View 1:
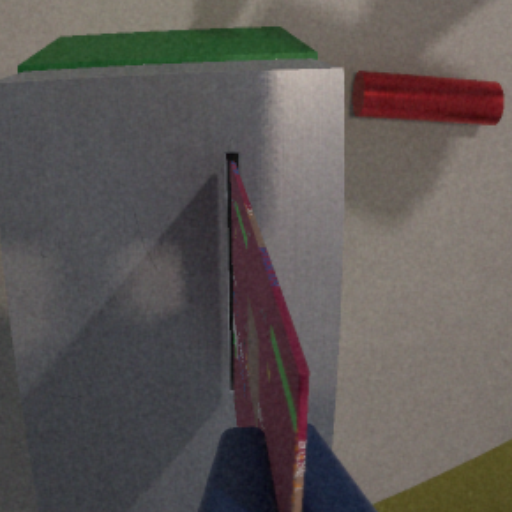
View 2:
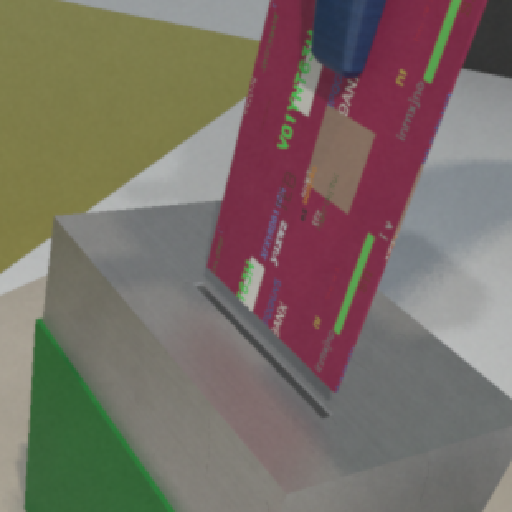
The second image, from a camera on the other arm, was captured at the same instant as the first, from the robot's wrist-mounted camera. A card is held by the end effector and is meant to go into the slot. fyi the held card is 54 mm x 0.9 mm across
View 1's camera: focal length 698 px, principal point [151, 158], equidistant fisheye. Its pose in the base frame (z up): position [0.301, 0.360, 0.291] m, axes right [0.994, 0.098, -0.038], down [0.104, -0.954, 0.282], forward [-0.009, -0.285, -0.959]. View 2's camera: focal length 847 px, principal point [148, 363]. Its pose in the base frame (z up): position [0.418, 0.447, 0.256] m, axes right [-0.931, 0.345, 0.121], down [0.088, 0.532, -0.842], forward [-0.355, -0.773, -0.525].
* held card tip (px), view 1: [235, 288]
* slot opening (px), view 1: [235, 280]
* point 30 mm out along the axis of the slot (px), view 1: [246, 340]
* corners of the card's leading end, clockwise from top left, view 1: [230, 168], [234, 167], [237, 393], [233, 393]
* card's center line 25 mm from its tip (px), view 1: [244, 340]
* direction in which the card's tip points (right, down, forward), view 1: [0.04, -0.19, 0.98]
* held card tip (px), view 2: [266, 324]
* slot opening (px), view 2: [257, 343]
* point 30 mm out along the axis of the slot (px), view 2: [289, 235]
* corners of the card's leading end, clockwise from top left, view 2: [209, 269], [212, 269], [333, 389], [330, 390]
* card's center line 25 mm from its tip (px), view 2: [293, 232]
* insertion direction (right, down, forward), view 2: [-0.16, 0.79, 0.59]
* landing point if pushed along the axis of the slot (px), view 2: [260, 344]
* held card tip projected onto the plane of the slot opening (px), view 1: [233, 277]
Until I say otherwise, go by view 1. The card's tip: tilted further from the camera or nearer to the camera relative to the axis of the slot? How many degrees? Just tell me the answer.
0.0 deg
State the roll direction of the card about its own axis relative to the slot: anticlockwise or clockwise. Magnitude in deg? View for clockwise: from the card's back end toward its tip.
0.0 deg
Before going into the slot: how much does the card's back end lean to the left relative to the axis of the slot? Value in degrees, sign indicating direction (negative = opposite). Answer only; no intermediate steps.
0.0
